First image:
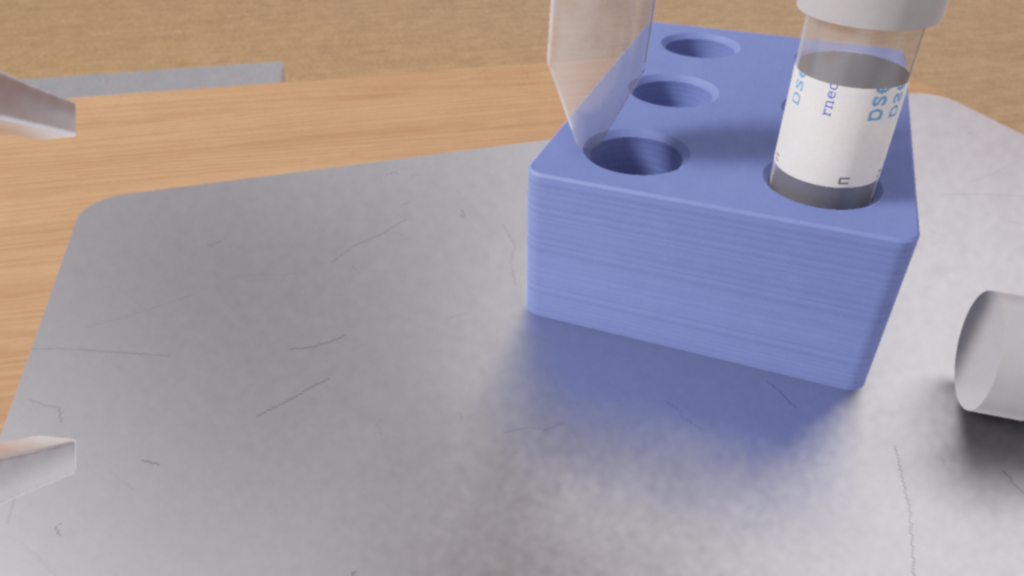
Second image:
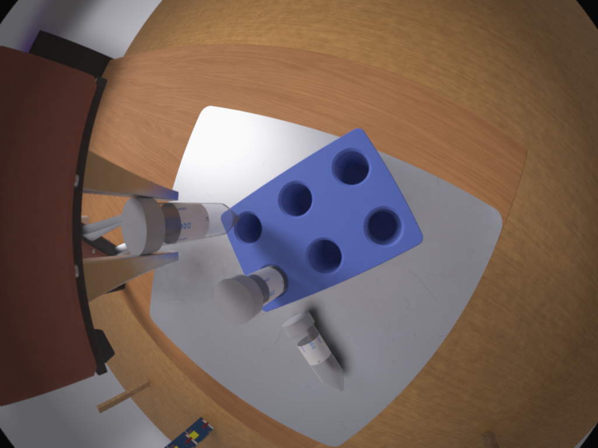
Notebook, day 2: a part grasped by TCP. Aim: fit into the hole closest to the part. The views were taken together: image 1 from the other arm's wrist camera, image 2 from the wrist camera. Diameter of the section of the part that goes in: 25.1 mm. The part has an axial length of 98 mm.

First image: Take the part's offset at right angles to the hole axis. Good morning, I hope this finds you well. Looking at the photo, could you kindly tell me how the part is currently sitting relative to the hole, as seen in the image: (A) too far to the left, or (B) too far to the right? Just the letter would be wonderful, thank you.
A

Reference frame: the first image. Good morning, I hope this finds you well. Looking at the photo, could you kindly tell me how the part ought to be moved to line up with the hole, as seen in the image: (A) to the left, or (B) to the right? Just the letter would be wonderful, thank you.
B

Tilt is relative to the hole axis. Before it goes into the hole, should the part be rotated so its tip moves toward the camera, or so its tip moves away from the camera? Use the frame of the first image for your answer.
It should be rotated so its tip moves toward the camera.

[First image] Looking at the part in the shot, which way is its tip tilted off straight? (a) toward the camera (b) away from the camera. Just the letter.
b

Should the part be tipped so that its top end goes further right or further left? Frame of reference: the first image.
left
